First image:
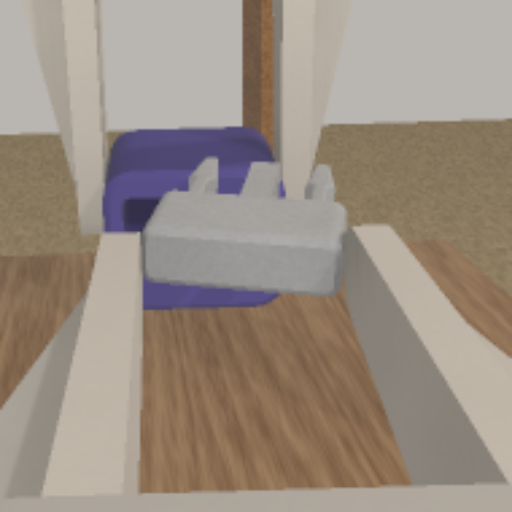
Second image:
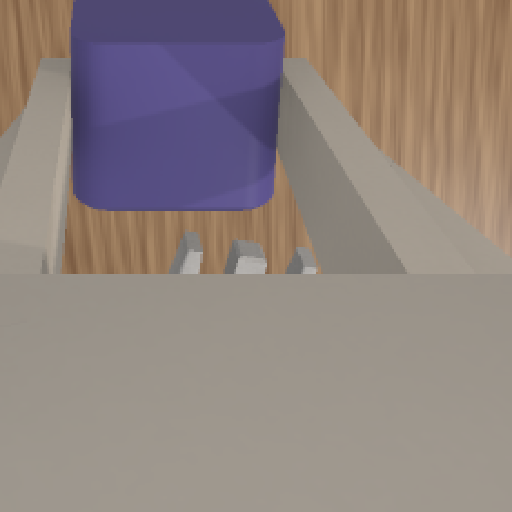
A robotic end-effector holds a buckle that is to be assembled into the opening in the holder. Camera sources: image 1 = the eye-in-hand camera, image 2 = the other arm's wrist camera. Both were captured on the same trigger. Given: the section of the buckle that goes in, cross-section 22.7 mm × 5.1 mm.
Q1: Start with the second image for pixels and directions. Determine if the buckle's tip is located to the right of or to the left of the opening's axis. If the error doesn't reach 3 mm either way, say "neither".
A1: right
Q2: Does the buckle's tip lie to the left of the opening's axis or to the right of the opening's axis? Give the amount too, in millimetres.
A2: right, 13.0 mm
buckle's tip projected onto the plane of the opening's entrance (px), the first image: (262, 166)
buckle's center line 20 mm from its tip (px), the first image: (253, 218)
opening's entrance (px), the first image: (193, 214)
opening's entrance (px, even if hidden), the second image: (170, 189)
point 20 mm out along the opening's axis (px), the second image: (167, 292)
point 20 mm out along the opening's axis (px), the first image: (196, 258)
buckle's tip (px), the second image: (250, 249)
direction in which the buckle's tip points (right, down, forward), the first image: [0.19, -0.32, 0.93]
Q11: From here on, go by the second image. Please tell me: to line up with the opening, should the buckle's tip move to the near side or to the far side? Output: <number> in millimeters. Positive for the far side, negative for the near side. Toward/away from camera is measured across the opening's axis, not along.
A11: 6.6
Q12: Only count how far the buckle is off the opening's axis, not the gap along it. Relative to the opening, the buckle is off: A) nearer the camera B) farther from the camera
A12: A
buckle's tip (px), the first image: (266, 176)
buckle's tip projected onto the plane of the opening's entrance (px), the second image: (252, 217)
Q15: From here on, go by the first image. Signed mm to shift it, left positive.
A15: 13.2 mm
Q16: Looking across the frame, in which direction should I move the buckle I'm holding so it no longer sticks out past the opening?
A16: To the left.
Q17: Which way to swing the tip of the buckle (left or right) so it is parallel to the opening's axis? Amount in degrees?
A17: left, 11°
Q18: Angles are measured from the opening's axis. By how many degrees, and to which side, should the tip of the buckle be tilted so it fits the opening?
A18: 11° to the left
